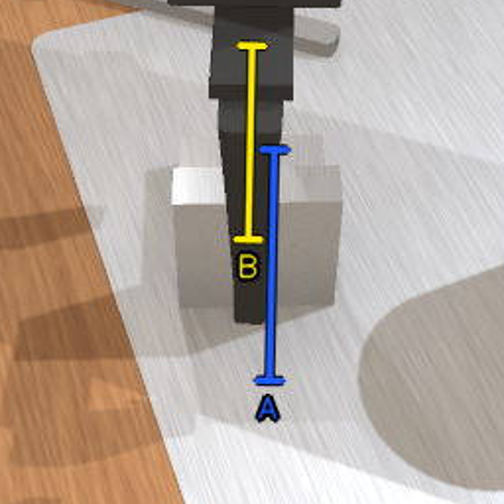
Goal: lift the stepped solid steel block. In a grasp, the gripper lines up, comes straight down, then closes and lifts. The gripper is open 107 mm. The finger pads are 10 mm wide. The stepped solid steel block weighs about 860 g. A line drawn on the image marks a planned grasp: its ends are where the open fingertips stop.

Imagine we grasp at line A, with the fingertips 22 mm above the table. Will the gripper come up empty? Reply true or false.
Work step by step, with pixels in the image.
Open fingertips: (269, 380) and (274, 149)
Way in: clear.
The fingers overlap it by 38 mm from their tips.
Width at the pads: 17 mm
Once gripped, the pads press on it head-on.
Weight: about 860 g
Center of mass: (254, 220), 18 mm horizontally from the middle of where it's gripped
The pads can hold that.
Answer: false
